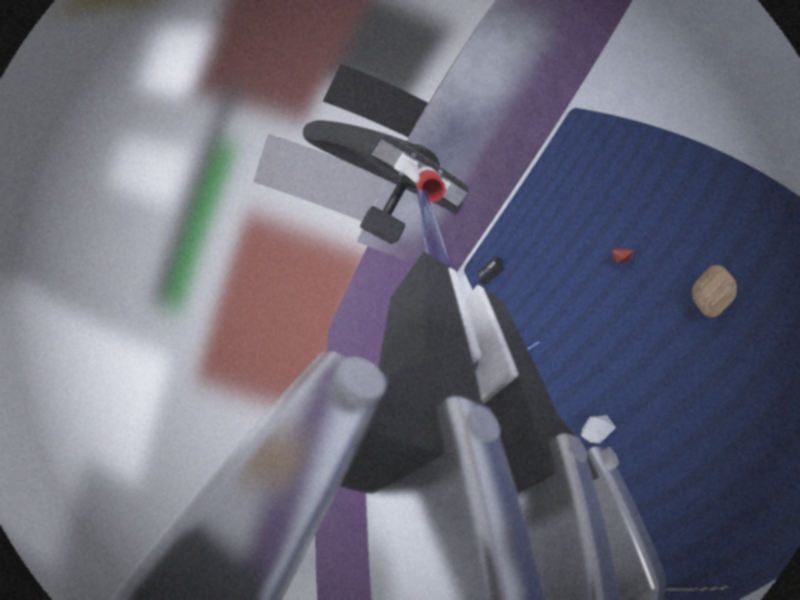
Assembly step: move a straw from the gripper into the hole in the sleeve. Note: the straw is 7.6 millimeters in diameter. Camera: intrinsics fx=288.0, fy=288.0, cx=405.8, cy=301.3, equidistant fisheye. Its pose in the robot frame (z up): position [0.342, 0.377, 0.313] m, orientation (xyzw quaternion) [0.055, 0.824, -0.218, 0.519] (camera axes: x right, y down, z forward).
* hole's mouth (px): [432, 188]
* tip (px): [422, 194]
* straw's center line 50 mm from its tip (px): [426, 212]
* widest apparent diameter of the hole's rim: 21 px
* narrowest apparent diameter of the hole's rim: 20 px
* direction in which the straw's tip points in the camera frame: [0.00, -0.55, 0.84]
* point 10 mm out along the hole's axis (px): [433, 191]
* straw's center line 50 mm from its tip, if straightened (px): [429, 215]
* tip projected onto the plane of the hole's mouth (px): [420, 190]
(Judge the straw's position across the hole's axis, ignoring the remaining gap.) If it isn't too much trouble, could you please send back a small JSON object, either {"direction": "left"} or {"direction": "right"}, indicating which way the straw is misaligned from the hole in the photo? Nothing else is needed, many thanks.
{"direction": "left"}
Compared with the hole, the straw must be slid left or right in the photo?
Right
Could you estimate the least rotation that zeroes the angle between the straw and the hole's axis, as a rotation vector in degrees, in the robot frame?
[-2, -1, -1]
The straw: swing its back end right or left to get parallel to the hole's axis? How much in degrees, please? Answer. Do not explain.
right, 2°
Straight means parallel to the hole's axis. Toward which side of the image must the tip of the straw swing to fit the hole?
Left
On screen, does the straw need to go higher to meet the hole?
Yes
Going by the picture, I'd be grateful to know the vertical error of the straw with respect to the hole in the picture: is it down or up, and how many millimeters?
Down, 1 mm
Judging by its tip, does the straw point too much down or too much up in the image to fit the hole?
down
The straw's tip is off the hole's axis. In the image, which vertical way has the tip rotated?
Down
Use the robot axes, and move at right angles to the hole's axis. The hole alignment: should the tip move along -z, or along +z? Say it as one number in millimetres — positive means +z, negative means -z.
-7
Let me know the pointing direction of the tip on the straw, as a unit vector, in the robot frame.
[0.52, -0.84, -0.14]
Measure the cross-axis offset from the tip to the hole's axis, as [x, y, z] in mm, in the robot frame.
[-4.9, -2.2, -7.2]
